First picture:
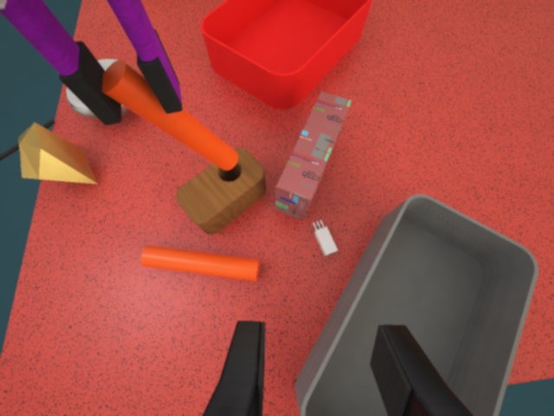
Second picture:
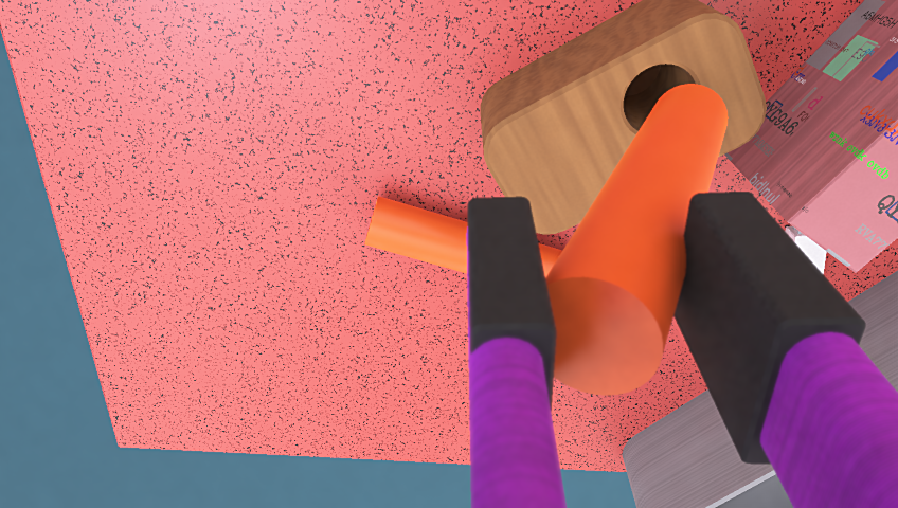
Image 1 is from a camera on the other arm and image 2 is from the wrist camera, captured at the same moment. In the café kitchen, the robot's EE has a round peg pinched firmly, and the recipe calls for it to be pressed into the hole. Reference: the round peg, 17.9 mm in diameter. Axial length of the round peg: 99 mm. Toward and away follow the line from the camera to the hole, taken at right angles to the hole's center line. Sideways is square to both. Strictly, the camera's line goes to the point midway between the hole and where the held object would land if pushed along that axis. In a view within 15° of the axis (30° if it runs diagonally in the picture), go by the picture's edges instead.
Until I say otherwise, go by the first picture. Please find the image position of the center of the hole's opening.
(229, 170)
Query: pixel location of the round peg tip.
(228, 160)
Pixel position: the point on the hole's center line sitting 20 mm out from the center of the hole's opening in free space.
(225, 159)
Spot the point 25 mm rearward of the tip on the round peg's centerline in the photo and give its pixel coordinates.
(209, 146)
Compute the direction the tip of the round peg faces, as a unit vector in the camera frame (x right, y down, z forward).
[0.42, 0.29, 0.86]
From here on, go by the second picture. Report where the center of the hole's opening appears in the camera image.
(660, 101)
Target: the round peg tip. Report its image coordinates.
(688, 119)
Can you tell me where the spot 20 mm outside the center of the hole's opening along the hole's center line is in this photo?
(682, 126)
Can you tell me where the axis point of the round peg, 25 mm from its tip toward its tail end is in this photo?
(674, 152)
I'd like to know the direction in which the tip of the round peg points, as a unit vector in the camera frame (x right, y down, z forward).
[0.42, -0.45, 0.79]
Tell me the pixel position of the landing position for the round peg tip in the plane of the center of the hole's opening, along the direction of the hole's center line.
(669, 99)
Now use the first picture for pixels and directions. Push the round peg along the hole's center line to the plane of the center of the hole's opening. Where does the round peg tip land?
(232, 169)
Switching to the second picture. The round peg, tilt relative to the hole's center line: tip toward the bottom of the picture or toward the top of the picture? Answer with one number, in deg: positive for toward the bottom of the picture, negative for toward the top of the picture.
+1
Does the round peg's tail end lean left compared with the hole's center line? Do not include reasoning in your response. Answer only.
yes
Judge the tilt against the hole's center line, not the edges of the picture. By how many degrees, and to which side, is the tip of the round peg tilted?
24° to the right
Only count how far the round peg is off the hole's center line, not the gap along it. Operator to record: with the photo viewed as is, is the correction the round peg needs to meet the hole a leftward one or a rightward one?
Leftward
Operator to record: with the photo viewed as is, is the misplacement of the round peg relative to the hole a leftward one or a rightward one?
Rightward
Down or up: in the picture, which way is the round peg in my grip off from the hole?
up
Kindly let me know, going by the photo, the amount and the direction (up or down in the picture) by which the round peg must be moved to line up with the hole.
Down, 0.6 mm
